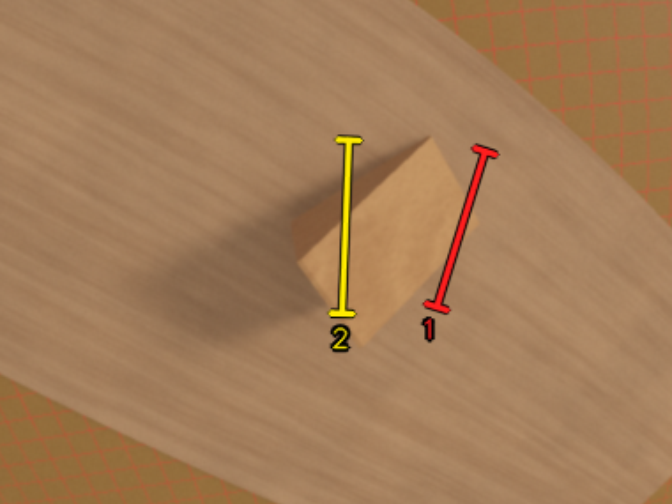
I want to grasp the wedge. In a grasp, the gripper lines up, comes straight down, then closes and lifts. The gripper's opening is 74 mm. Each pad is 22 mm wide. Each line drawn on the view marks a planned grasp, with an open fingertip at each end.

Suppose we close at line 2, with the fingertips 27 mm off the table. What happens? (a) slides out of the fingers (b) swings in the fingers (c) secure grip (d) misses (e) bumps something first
e
